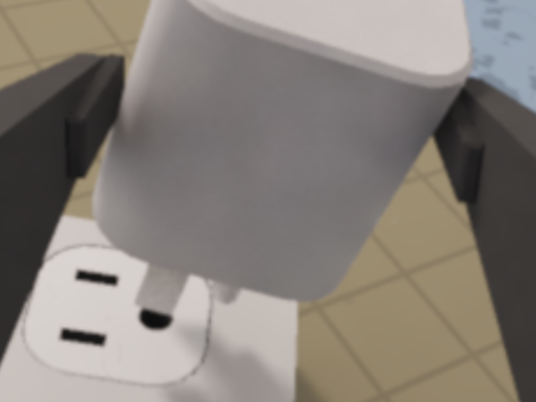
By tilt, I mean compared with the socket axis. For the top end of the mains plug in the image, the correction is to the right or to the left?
left

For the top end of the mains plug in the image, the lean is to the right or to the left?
right

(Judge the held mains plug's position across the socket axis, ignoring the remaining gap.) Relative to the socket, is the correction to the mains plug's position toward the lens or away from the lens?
Toward the lens

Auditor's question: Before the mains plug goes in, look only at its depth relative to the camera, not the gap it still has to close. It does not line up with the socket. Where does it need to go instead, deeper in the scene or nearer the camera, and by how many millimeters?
Nearer the camera, 0.9 mm

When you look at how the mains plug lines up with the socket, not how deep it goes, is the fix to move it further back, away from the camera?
No

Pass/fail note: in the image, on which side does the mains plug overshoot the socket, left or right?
Right

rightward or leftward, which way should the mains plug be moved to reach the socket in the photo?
leftward

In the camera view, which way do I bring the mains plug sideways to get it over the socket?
To the left
